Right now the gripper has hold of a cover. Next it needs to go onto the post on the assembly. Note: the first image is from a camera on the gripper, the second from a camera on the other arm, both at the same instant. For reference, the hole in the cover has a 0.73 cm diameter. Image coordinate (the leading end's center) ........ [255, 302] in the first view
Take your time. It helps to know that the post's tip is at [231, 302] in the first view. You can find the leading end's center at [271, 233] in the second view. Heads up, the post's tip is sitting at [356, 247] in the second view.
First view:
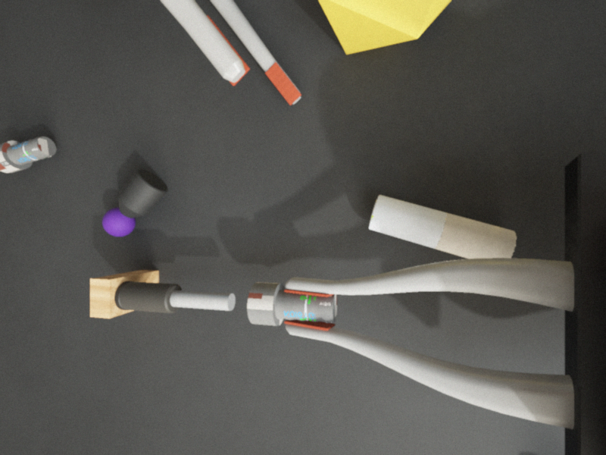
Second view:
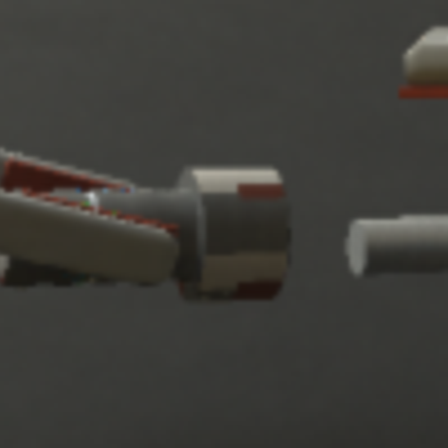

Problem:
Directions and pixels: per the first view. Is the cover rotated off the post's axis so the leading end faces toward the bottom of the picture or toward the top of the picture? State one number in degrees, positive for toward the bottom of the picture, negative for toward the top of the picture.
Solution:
0
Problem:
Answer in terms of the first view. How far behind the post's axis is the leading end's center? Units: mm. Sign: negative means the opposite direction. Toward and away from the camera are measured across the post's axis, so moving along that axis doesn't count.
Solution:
-2.6
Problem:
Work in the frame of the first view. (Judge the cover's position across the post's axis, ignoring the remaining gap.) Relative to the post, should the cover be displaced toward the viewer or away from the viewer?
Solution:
Away from the viewer
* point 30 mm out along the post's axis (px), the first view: [303, 306]
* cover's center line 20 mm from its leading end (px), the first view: [305, 305]
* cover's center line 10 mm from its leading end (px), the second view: [188, 235]
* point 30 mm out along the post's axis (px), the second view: [109, 254]
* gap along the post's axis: 11.2 mm
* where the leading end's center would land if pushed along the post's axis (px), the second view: [361, 230]
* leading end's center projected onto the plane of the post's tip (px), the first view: [228, 301]
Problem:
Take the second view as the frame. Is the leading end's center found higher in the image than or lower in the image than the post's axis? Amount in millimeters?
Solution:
2.0 mm higher
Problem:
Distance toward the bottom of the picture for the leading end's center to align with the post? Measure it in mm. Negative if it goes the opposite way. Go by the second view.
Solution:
2.0
